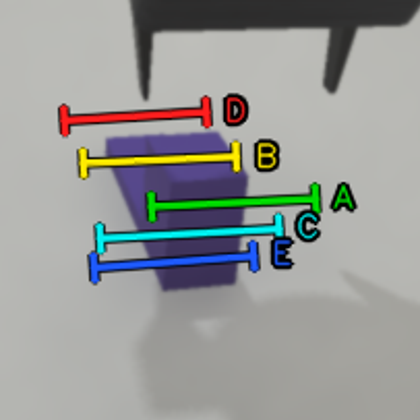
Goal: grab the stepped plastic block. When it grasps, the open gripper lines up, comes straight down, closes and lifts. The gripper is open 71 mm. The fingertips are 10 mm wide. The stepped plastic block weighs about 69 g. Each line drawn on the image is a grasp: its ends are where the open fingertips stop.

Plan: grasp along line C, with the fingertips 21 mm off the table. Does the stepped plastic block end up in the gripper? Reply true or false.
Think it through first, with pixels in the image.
Open fingertips: (100, 238) and (279, 228)
Way in: clear.
The fingers overlap it by 29 mm from their tips.
Width at the pads: 29 mm
Once gripped, the pads press on it head-on.
Weight: about 69 g
Center of mass: (179, 201), 27 mm horizontally from the middle of where it's gripped
The pads can hold that.
Answer: true
